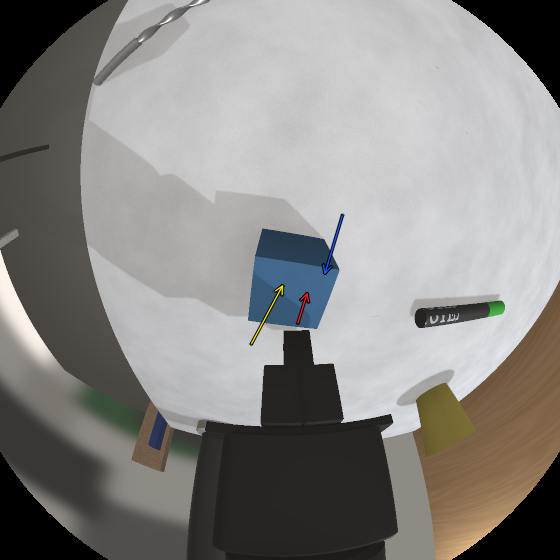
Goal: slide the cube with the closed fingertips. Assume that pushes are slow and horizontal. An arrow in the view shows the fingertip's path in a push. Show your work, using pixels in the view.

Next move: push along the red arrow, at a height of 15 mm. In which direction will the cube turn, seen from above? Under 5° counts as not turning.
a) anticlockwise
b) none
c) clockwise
Center of mass: [289, 276]
Path: [297, 323] to [307, 293]
Looking along the push, its line passes 12 mm right of the center of mass.
Pushing on the right turns it counterclockwise.
Answer: a
